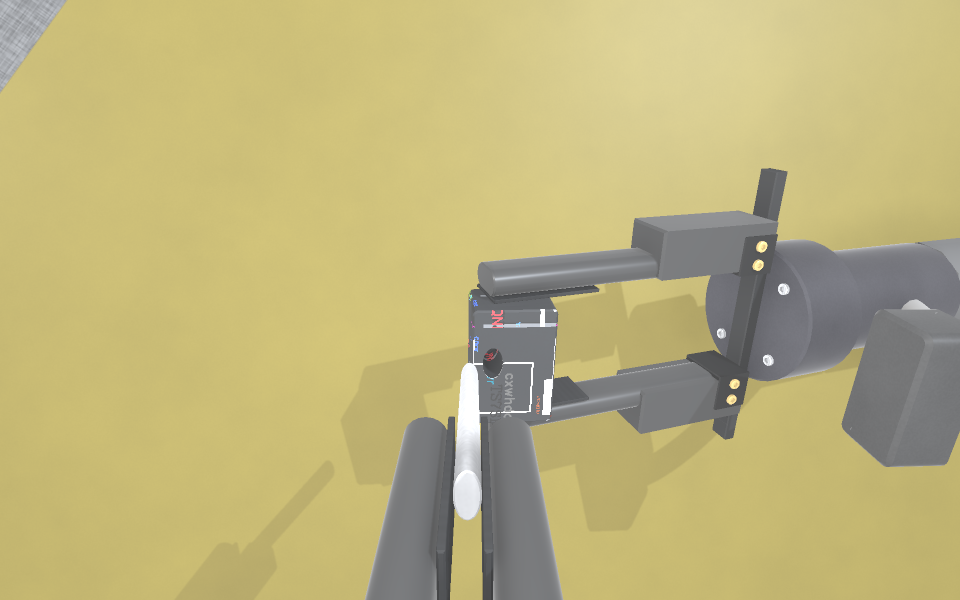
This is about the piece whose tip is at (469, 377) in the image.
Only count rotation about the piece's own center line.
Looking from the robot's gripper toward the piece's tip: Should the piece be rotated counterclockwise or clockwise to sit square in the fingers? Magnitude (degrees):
0 degrees
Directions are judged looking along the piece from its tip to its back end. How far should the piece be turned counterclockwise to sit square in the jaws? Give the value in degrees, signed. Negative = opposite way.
0
